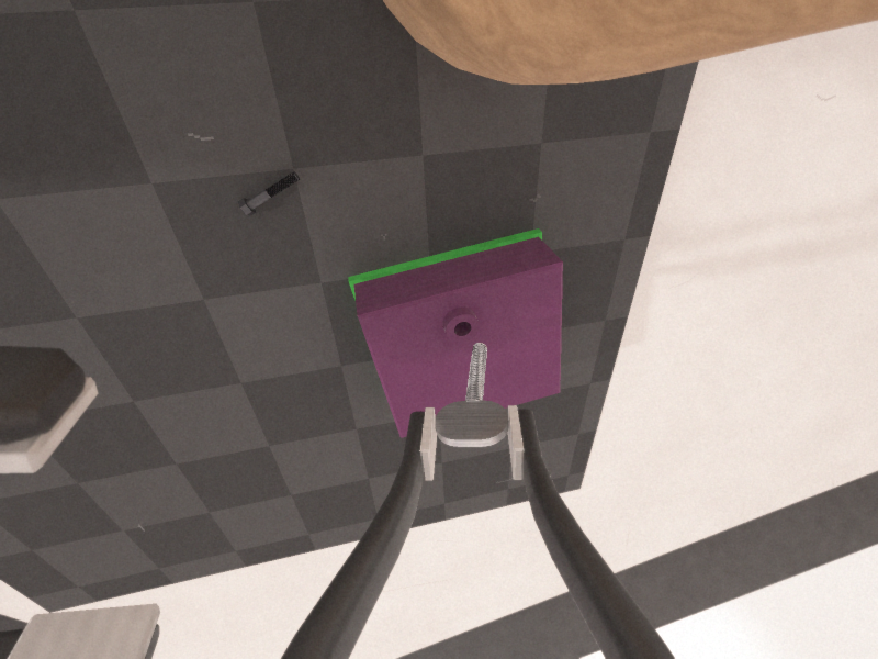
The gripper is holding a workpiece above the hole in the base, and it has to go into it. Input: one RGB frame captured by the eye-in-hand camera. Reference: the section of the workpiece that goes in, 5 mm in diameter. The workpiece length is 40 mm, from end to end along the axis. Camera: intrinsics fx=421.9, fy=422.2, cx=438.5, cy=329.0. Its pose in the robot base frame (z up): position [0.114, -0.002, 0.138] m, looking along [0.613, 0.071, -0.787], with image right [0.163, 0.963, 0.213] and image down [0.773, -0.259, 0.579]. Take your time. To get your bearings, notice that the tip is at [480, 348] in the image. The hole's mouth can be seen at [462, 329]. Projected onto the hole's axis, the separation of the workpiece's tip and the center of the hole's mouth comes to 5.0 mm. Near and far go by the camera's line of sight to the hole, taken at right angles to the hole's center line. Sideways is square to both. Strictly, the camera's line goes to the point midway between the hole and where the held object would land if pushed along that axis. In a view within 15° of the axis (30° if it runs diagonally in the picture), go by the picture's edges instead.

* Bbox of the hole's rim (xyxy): [454, 321, 471, 336]
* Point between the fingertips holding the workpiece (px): [471, 420]
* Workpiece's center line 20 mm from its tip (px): [475, 389]
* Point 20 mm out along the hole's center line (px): [480, 368]
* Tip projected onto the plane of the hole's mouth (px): [475, 339]
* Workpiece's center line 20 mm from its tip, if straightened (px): [499, 389]
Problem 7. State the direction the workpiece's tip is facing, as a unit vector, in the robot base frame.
[0.07, 0.35, -0.93]
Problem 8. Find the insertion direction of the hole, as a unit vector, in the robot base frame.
[0.00, 0.00, -1.00]
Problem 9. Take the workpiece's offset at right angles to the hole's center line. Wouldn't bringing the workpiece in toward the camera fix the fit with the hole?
Yes
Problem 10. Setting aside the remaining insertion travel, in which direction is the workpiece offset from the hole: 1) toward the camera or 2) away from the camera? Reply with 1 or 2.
2
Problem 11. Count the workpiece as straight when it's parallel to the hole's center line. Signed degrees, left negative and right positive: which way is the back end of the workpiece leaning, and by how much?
-19°
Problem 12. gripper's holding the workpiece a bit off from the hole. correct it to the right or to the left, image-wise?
to the left
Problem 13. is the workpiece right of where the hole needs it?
yes
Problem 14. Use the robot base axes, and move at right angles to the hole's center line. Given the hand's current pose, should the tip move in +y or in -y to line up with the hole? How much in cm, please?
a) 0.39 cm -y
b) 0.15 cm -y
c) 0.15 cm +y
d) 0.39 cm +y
a
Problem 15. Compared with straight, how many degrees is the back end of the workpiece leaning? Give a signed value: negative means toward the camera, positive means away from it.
-8°
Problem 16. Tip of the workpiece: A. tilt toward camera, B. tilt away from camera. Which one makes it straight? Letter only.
A
